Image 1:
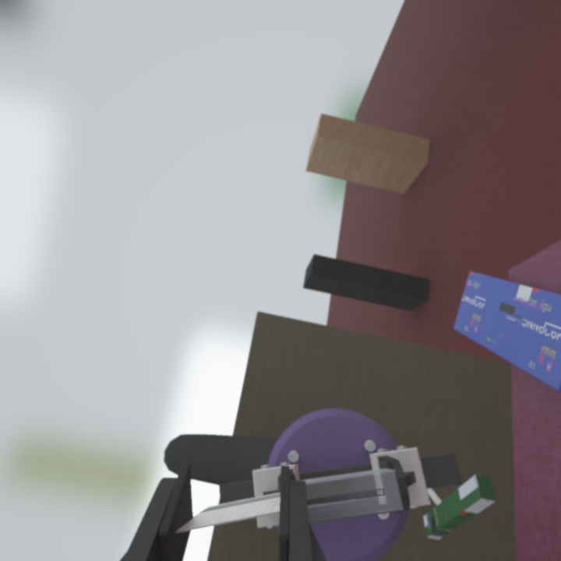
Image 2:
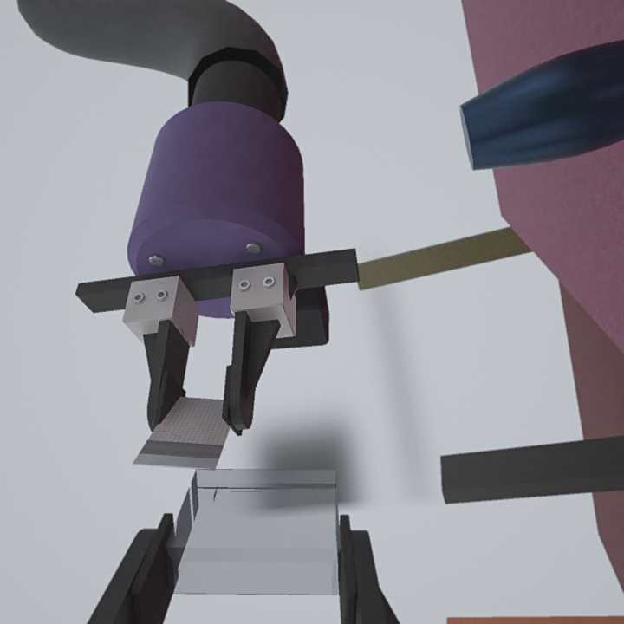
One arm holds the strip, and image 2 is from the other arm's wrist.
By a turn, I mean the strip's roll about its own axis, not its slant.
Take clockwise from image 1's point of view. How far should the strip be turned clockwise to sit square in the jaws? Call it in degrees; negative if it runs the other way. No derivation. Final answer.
11.5
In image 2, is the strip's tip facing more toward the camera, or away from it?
toward
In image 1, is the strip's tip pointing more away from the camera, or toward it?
away
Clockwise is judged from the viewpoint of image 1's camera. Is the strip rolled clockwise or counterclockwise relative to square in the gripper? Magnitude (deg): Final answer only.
counterclockwise, 11.5°
